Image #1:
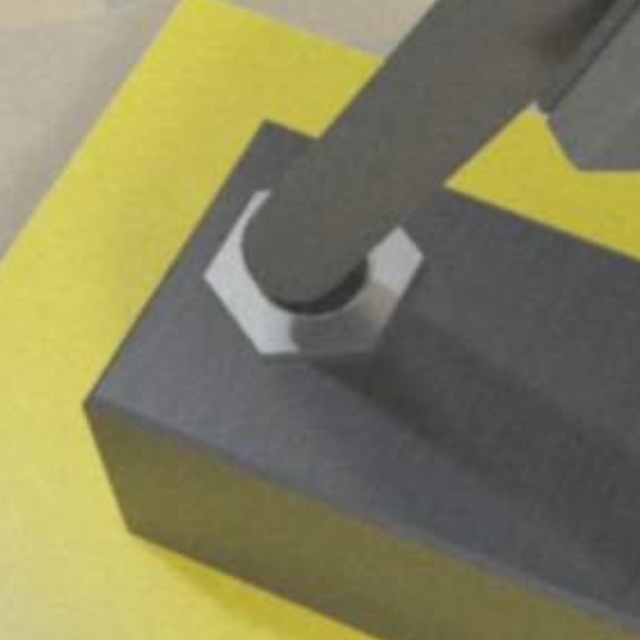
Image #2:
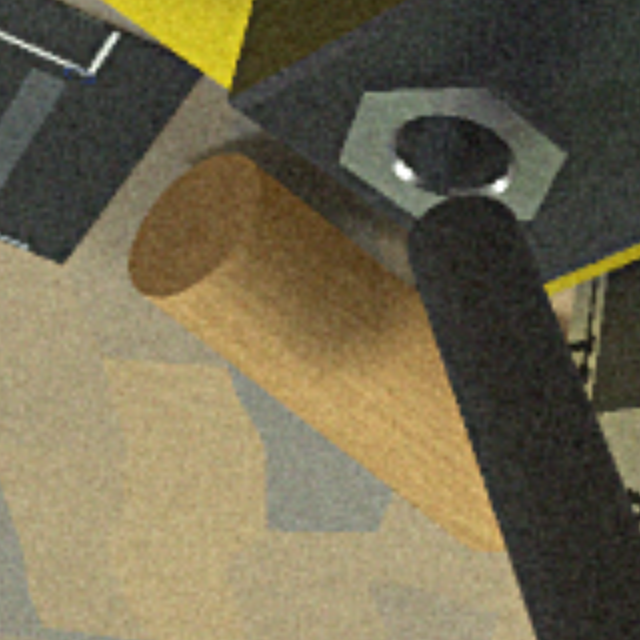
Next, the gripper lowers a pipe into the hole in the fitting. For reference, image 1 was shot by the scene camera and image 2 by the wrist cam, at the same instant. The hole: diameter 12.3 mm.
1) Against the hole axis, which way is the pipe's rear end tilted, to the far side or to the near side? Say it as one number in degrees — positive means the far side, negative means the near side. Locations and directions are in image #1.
-19
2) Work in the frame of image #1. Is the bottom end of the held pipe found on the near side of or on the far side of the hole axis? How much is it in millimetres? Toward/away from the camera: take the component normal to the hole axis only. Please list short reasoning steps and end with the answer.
Image #1: leading end at (294,248), hole at (314,265)
Image #2: leading end at (463,240), hole at (451,158)
Let g be the gap along the axis, d the offset away from image #1's camera, and s the offset to the right in image #1
s ≈ -1.8 mm
In image #1 it looks 2.2 mm out along the axis: 0.53 g + 0.85 d + 0.01 s = 2.2
In image #2 it looks 8.1 mm out along the axis: 0.79 g - 0.03 d - 0.61 s = 8.1
Solving: g = 8.8 mm, d = -2.8 mm
=> 2.8 mm to the near side
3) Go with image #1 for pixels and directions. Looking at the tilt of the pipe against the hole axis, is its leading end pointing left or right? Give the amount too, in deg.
17 degrees left
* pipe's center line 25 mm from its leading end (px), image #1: (357,183)
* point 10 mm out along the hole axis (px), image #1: (306,218)
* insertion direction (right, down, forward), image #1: [-0.02, 0.60, 0.80]
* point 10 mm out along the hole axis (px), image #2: (437,234)
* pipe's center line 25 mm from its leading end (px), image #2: (524,405)
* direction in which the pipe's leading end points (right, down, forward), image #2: [-0.33, -0.69, 0.64]
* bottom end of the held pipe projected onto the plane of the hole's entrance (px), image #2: (475,174)
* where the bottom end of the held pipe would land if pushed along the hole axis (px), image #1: (301,289)
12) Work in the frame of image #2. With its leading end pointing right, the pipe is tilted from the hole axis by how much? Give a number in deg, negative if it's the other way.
-19
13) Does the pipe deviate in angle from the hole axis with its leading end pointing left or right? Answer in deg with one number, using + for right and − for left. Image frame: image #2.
-19
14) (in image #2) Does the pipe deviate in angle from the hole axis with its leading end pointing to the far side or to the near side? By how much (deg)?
17 degrees to the far side
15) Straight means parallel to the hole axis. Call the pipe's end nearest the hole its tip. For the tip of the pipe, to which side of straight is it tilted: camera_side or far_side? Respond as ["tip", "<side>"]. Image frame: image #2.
["tip", "far_side"]
